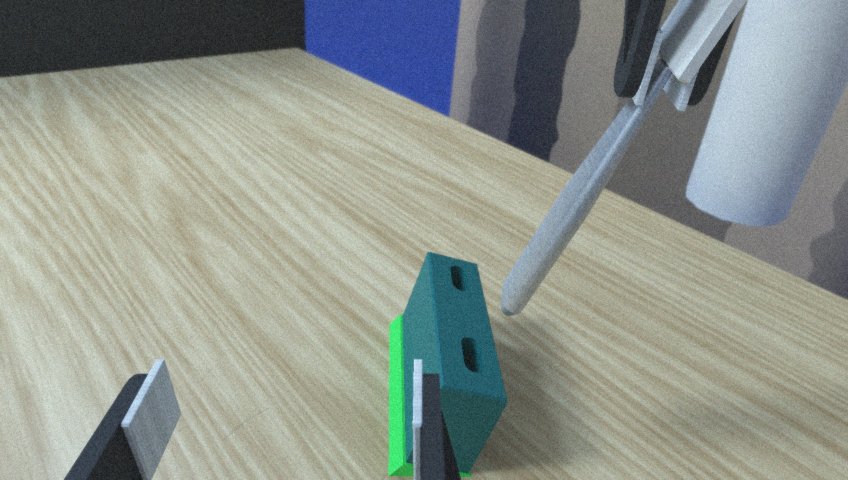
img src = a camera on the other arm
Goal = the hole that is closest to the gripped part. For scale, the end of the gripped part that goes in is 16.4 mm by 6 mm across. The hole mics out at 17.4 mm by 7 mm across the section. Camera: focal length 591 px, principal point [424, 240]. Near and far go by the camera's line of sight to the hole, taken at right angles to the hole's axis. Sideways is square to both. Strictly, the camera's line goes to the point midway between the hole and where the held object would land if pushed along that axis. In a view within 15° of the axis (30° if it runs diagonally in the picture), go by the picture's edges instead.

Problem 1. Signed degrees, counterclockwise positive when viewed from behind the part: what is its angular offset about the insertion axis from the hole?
-8.8

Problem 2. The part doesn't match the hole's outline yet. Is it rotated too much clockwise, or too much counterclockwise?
It's rotated too much clockwise.
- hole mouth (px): [472, 354]

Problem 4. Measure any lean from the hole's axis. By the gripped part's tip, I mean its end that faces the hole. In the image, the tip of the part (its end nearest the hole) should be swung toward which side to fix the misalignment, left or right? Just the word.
right

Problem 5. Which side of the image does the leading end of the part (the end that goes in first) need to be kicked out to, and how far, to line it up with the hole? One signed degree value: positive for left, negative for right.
-6.0°
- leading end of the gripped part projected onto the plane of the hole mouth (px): [475, 367]
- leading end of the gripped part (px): [506, 305]
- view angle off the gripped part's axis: 57.2 degrees
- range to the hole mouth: 20.5 cm
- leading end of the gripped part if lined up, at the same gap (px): [502, 292]
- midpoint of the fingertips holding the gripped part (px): [652, 97]
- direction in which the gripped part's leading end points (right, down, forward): [-0.39, 0.76, 0.52]

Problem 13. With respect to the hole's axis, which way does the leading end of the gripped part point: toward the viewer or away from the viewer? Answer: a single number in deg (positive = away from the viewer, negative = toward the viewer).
1.9

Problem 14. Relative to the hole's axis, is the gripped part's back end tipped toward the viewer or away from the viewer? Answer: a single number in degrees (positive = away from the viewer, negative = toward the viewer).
-1.9
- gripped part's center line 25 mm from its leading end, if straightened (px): [539, 238]

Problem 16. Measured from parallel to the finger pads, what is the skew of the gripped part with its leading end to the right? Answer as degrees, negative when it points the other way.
-18.2

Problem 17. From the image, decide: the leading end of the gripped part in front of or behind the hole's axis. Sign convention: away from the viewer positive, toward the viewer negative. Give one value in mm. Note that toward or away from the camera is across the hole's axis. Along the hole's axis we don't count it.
-5.8

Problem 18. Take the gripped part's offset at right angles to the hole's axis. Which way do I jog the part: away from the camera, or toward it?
away
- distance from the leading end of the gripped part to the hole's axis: 6.5 mm
